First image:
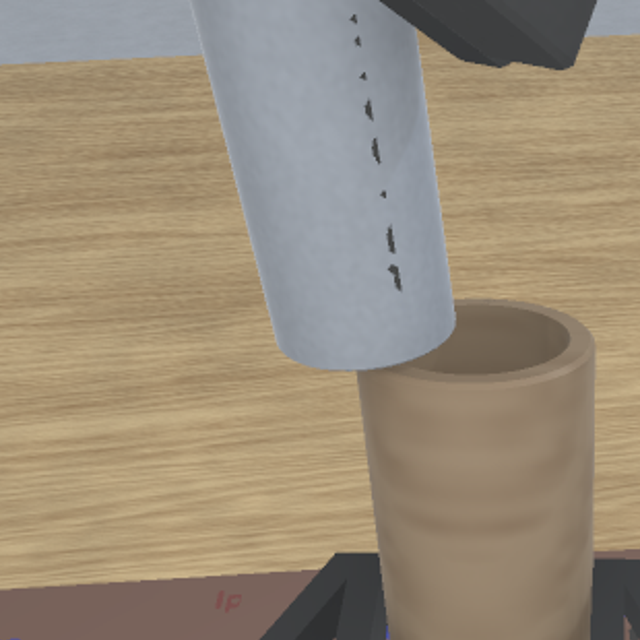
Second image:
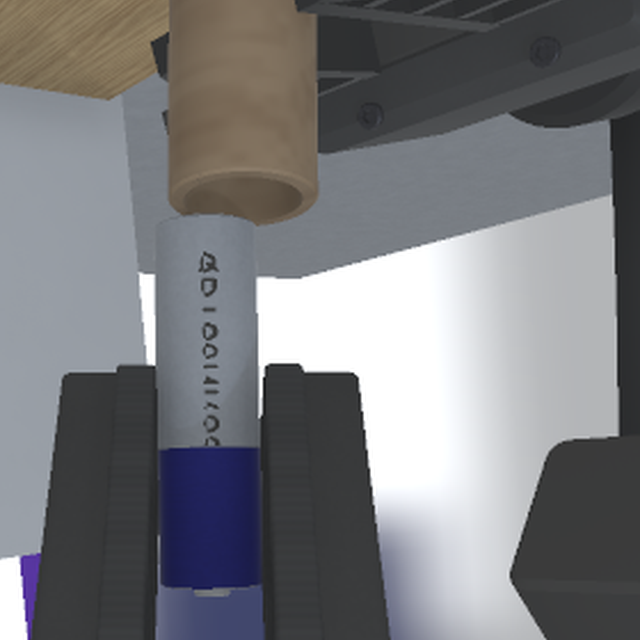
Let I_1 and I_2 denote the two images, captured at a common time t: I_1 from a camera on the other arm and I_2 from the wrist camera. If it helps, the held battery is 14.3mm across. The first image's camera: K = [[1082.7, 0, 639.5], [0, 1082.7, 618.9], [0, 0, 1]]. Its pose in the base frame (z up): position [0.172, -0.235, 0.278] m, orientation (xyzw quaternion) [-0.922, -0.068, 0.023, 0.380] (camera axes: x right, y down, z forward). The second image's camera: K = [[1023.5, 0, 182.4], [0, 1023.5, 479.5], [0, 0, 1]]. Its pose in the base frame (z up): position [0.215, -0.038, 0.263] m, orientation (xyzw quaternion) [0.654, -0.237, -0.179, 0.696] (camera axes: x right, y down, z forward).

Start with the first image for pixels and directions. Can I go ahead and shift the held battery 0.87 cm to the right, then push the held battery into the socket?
No. Tilt the held battery's rear end 4° to the right and 5° away from the viewer, pivoting on its tip. Then make that move, and guide it straight in.
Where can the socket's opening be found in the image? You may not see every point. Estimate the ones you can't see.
(475, 337)
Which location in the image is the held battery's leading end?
(367, 332)
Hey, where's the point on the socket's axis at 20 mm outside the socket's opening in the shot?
(460, 70)
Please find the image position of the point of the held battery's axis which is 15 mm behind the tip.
(330, 138)
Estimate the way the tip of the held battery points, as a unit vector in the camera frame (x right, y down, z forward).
[0.02, 0.76, 0.65]
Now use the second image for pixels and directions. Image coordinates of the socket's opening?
(242, 200)
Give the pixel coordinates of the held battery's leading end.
(204, 226)
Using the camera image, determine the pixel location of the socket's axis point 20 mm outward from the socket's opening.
(243, 349)
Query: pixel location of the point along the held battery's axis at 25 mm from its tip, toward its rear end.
(208, 405)
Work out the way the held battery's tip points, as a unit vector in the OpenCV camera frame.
[-0.02, -1.00, 0.01]
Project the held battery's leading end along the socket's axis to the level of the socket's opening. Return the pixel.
(204, 220)
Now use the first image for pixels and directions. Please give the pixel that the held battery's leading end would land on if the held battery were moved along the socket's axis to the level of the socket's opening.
(368, 342)
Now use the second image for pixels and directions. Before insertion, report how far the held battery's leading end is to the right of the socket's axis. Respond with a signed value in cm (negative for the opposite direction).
-0.52
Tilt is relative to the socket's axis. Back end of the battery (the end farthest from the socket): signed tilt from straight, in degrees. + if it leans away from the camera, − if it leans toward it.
6°
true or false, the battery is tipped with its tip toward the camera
true
